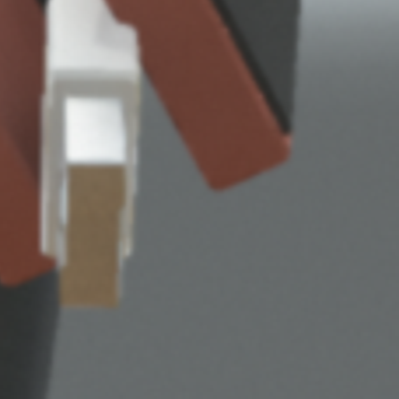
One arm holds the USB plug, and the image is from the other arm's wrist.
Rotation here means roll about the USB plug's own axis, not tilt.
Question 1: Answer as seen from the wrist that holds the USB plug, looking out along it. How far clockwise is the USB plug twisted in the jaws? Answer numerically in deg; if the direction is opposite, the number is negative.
-32

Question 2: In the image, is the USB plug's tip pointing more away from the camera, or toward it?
Toward
